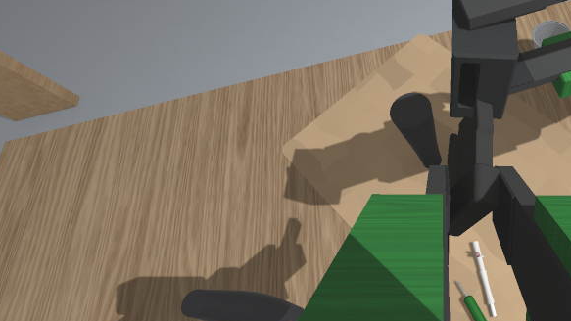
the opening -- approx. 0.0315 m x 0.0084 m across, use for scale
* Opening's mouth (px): [468, 87]
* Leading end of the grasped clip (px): [469, 121]
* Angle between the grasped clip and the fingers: 45 degrees
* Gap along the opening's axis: 22.4 mm
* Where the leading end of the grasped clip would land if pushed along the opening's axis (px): [469, 79]
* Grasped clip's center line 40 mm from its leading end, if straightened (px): [470, 213]

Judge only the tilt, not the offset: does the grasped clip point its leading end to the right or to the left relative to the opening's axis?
Right

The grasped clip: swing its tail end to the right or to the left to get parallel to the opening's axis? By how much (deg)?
Right, 2 degrees

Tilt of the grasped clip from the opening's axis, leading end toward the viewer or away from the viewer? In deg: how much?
Away, 4 degrees

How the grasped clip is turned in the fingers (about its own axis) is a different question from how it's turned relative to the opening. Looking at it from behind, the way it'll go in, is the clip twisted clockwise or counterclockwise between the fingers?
clockwise

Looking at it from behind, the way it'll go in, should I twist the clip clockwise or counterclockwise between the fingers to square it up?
counterclockwise

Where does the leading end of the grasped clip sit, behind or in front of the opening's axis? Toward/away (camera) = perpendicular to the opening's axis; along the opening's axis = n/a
In front

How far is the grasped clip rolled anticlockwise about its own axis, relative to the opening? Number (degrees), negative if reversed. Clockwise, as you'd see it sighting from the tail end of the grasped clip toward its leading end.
-22

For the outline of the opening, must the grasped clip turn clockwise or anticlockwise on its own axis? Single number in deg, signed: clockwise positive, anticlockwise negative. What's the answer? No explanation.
-22
